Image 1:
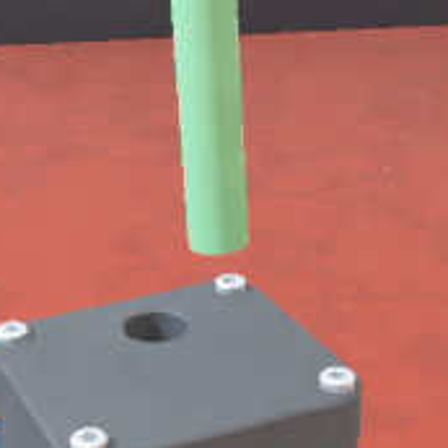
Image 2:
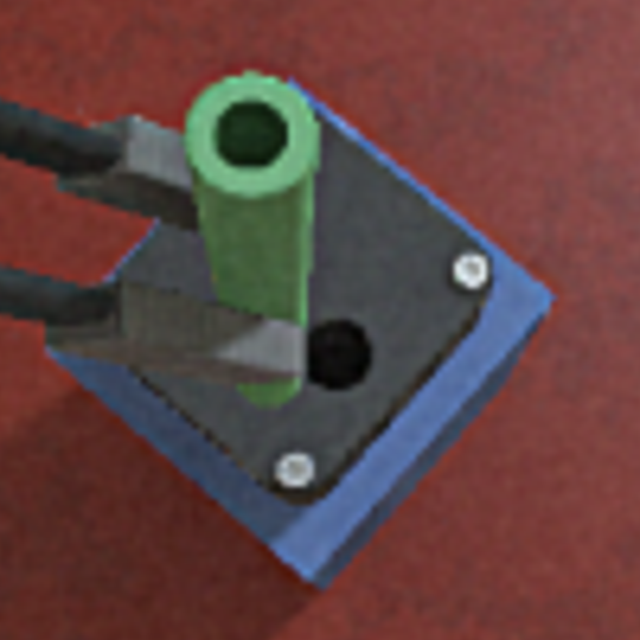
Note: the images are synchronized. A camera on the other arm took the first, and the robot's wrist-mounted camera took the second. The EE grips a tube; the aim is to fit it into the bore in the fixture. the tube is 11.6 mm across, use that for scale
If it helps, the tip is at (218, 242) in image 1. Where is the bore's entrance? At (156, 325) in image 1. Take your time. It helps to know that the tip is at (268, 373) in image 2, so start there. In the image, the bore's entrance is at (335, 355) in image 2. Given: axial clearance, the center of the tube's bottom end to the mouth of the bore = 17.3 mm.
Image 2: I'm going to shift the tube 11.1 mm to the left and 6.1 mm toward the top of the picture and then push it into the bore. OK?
No. That move goes the wrong way. Swing the tube's back end 3 deg to the left, pivoting on its tip. Shift the tube 11.1 mm to the right and 6.1 mm toward the top of the picture. Then slide it straight in.
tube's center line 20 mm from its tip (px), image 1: (212, 144)
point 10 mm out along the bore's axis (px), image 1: (154, 280)
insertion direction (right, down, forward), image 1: [0.06, 0.87, 0.48]
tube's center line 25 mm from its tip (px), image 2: (266, 345)
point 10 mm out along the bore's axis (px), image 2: (334, 344)
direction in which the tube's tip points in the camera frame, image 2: [-0.02, 0.01, 1.00]
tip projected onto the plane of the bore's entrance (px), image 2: (274, 388)
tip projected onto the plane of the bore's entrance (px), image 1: (218, 321)
